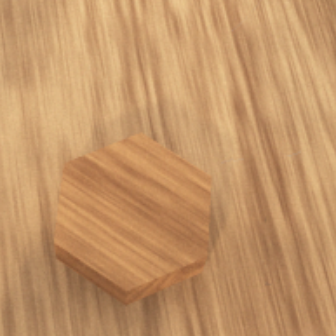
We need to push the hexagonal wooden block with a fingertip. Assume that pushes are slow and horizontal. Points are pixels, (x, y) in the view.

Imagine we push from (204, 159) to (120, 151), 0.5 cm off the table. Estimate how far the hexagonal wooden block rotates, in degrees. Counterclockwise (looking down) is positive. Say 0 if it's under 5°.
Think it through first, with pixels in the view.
In the view, it goes mostly left.
The center of mass is at (133, 217).
The push's line passes above the center of mass.
Pushing left, above the center of mass, turns it counterclockwise.
Answer: 21
